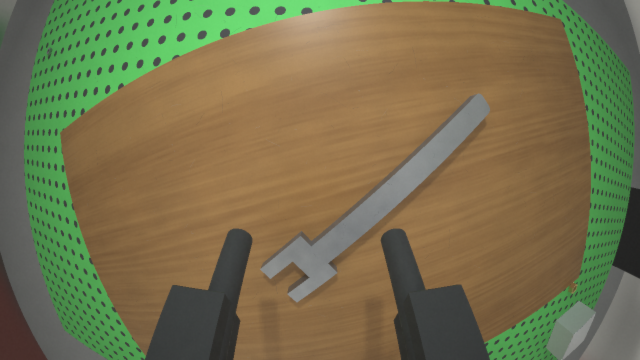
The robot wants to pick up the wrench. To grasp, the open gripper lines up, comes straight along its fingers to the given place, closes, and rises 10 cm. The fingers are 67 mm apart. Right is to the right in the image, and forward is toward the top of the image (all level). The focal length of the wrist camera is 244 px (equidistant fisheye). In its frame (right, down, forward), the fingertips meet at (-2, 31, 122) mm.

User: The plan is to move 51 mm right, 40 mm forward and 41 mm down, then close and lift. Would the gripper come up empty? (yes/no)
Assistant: yes
